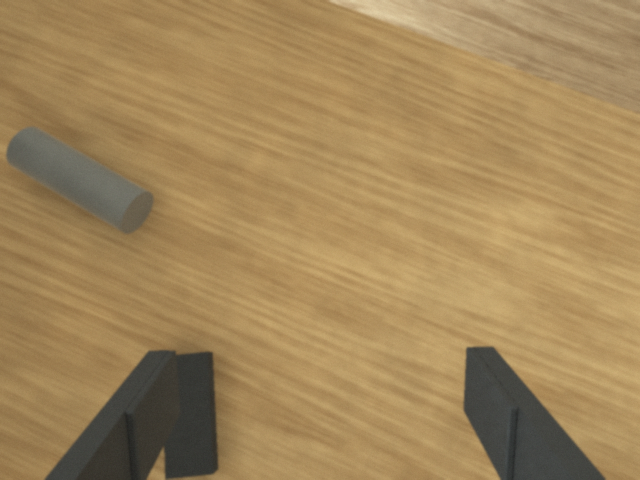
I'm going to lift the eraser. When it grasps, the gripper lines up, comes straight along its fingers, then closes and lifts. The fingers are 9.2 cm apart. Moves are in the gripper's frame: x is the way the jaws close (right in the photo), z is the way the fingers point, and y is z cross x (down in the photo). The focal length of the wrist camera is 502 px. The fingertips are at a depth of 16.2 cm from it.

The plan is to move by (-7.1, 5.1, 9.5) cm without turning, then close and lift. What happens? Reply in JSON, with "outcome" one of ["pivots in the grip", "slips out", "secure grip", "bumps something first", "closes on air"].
{"outcome": "secure grip"}

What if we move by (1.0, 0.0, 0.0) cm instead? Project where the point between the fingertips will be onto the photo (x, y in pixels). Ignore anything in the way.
(351, 380)

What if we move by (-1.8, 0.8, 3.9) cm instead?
(276, 353)

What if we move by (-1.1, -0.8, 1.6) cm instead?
(289, 338)

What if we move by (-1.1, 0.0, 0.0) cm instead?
(285, 380)

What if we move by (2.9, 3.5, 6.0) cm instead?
(386, 390)

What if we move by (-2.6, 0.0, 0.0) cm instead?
(239, 381)

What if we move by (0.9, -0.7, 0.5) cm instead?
(348, 353)

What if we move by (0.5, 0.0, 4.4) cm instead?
(333, 329)
